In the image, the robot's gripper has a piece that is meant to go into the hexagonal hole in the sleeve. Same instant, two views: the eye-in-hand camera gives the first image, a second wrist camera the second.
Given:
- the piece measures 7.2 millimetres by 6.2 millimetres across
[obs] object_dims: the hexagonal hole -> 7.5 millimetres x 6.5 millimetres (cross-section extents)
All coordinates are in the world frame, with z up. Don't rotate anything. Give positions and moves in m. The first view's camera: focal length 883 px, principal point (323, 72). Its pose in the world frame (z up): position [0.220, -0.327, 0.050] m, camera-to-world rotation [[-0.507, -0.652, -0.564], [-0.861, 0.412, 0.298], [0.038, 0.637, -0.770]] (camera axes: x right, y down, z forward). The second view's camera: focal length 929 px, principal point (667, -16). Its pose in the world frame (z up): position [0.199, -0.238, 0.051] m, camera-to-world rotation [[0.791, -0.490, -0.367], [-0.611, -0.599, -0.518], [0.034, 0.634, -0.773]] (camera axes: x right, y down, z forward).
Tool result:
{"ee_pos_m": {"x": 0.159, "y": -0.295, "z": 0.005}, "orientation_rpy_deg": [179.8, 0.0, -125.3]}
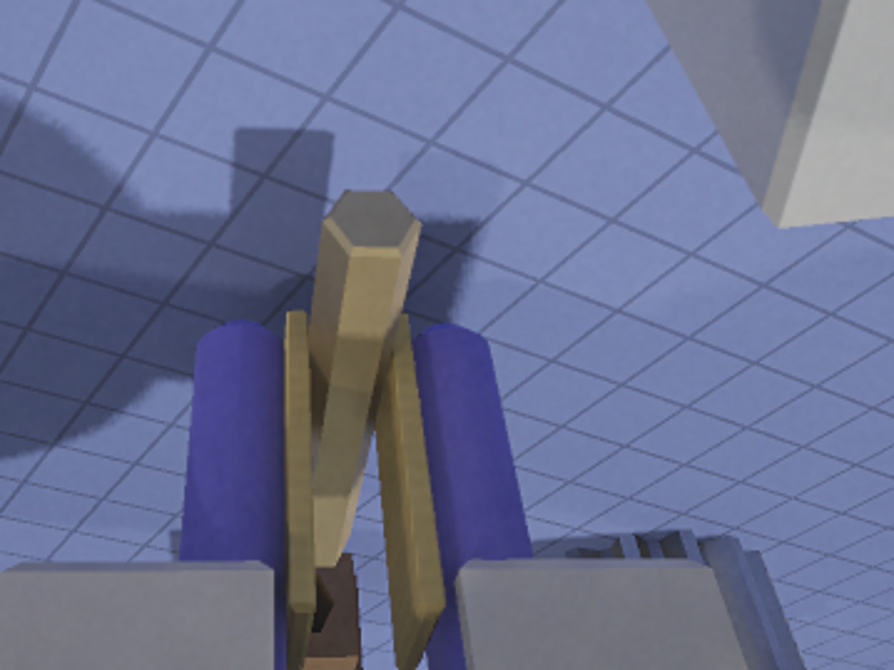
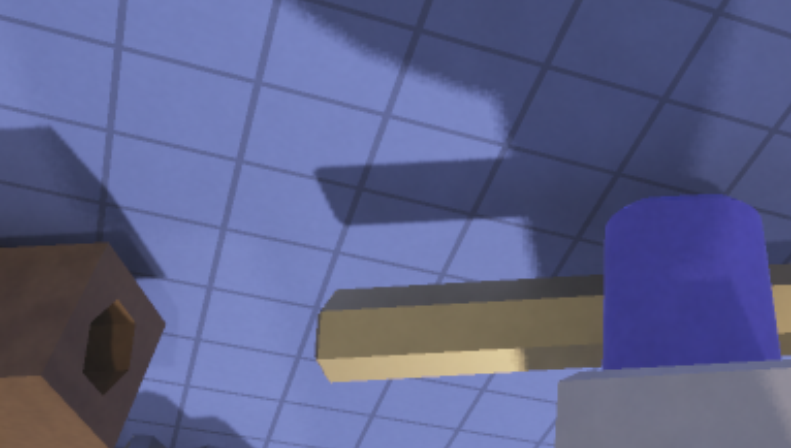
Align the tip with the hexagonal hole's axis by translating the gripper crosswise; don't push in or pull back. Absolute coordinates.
{"x": 0.159, "y": -0.295, "z": 0.005}

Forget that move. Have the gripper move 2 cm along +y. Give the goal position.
{"x": 0.159, "y": -0.275, "z": 0.005}
